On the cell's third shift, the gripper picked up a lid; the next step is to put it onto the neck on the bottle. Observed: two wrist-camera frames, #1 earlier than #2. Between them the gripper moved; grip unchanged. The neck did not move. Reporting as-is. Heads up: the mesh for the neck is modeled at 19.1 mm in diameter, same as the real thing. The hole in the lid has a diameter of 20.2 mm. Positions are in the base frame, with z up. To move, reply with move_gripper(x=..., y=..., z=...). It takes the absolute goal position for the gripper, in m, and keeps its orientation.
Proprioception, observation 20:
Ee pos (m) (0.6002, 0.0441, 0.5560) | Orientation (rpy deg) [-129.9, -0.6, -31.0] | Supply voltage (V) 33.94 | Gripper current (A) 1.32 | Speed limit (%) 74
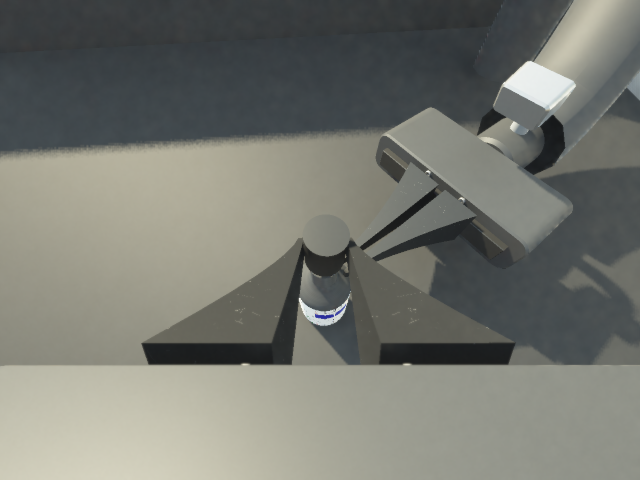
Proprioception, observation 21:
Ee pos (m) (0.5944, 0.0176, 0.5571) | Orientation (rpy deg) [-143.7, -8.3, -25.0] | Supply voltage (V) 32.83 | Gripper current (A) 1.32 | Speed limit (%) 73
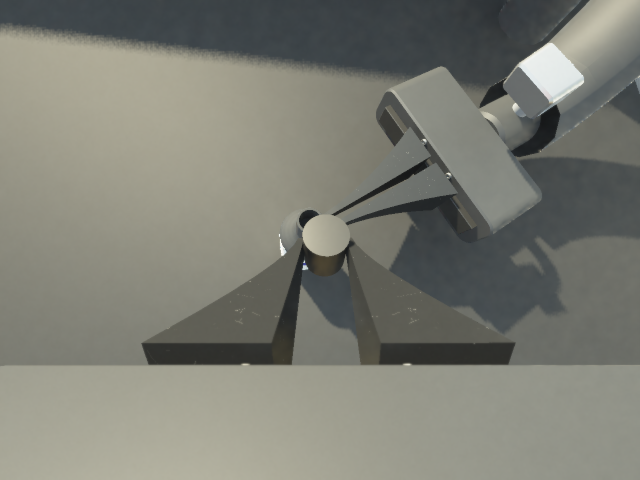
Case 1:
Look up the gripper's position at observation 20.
(0.6002, 0.0441, 0.5560)
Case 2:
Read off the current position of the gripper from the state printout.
(0.5944, 0.0176, 0.5571)
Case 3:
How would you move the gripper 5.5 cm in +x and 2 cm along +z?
move_gripper(x=0.6494, y=0.0176, z=0.5771)
